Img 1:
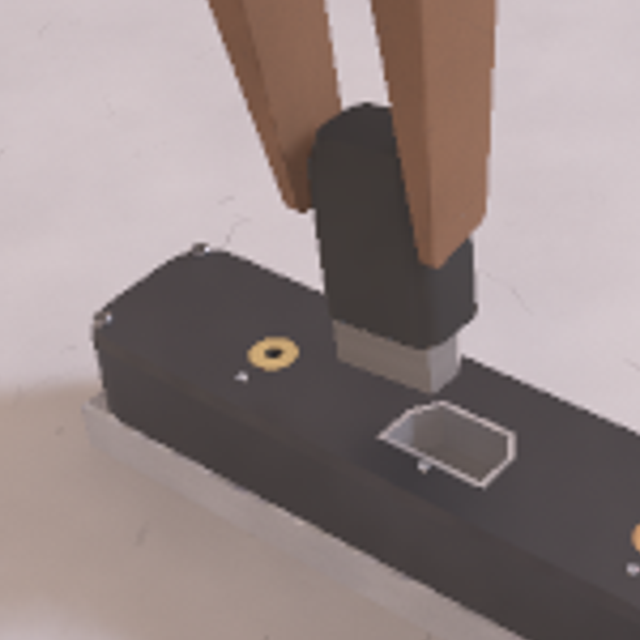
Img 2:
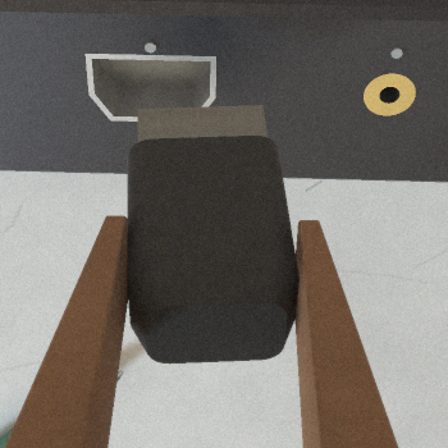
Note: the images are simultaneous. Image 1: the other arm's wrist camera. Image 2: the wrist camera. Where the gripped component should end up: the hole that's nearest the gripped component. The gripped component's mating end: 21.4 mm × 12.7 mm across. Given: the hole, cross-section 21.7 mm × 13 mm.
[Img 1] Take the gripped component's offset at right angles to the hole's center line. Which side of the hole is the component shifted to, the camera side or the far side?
The far side, 5.1 mm.
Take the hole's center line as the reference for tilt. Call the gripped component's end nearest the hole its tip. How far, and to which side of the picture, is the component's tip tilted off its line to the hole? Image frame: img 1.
3° to the right
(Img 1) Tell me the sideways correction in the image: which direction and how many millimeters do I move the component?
Right, 8.1 mm
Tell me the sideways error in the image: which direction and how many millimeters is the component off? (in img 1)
Left, 8.1 mm
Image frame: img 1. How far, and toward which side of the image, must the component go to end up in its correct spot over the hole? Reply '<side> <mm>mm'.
right 8.1mm
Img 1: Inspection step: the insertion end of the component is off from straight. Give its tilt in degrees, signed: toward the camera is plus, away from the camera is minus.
4°
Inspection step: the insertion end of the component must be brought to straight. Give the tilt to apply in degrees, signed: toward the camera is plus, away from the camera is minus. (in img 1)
-4°
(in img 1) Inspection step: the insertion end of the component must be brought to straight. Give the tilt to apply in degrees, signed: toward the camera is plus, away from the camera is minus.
-4°
